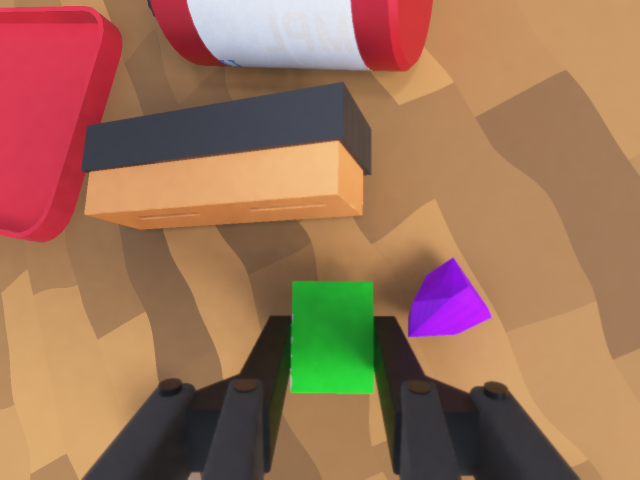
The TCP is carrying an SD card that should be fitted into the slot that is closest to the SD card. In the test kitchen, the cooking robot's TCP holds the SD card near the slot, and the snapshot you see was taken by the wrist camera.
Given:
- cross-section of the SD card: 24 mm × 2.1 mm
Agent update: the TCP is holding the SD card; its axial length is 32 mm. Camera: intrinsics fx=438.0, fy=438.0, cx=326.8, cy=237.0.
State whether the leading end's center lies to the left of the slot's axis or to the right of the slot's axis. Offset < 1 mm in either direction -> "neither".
right
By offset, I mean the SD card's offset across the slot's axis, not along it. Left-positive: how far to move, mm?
15 mm
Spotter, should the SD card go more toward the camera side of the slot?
No
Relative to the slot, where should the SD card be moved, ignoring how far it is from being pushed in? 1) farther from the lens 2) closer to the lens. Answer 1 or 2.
1
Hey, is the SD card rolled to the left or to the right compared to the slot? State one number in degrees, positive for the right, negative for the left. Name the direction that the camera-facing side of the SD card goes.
19
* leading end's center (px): (332, 281)
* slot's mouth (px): (284, 207)
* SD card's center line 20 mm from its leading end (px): (332, 349)
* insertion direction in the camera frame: [0.02, -0.98, 0.18]
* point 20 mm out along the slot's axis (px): (282, 270)
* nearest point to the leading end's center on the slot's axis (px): (282, 281)
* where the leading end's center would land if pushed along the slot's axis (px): (333, 206)
